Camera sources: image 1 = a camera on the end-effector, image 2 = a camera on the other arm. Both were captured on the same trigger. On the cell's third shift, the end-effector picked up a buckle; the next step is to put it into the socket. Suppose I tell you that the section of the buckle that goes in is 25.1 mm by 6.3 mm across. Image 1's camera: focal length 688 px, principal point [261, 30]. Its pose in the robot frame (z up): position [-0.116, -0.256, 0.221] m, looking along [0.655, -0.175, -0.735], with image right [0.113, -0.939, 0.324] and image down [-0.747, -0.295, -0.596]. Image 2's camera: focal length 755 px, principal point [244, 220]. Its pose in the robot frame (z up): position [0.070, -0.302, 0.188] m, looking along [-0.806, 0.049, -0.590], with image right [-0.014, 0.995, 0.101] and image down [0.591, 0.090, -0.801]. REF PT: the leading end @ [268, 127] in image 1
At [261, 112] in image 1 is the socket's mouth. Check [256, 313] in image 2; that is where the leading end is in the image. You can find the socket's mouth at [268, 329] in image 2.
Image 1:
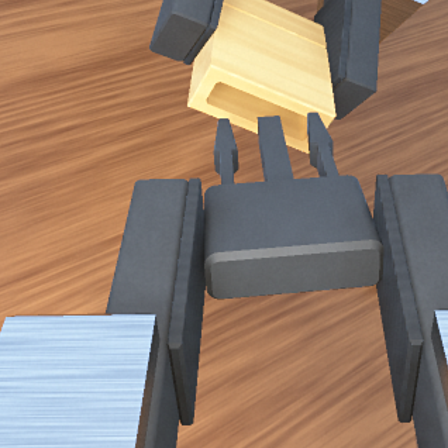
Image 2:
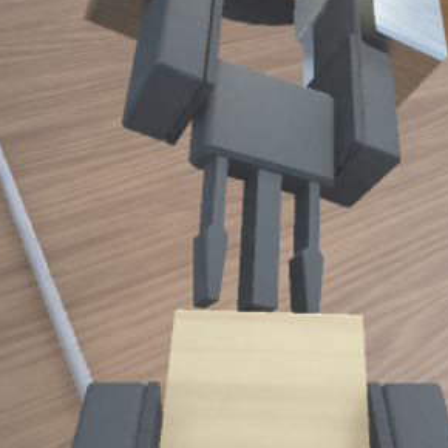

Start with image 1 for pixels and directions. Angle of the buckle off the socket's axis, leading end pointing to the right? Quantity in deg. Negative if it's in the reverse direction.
-5

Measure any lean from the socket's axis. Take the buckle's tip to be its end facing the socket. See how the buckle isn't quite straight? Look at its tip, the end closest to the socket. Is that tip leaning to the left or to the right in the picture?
Left

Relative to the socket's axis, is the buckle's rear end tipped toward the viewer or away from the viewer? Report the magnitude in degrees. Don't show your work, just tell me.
toward, 11°

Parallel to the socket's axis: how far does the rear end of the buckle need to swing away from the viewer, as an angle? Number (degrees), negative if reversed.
+11

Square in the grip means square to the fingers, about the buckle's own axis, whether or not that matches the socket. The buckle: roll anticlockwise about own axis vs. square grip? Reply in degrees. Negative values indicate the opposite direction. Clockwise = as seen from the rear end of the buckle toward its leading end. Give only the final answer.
0

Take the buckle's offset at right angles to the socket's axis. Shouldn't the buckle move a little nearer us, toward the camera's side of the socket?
Yes

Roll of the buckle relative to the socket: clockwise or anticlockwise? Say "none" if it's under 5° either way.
anticlockwise

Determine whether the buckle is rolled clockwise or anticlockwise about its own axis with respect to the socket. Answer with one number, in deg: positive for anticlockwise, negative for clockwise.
+28

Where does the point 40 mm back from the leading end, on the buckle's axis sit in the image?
[289, 240]

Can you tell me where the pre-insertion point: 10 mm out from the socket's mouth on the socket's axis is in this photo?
[261, 140]

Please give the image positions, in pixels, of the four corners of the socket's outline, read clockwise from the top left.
[217, 80], [318, 121], [303, 142], [204, 102]

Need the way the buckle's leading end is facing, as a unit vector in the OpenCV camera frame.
[-0.08, -0.35, 0.93]

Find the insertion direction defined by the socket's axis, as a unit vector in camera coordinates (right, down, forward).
[0.01, -0.52, 0.85]

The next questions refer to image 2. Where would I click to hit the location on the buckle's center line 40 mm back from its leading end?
[264, 121]

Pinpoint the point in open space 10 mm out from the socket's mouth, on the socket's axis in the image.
[269, 280]

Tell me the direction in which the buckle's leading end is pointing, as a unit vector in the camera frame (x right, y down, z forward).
[-0.05, 0.92, -0.40]

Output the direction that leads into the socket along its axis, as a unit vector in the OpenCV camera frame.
[-0.05, 0.81, -0.58]

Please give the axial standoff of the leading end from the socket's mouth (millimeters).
3.5 mm

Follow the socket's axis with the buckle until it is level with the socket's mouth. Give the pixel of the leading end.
[256, 330]

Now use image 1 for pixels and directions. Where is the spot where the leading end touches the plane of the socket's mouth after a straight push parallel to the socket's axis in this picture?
[268, 117]

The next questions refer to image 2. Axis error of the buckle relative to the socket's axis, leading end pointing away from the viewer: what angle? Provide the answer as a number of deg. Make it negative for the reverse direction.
+12
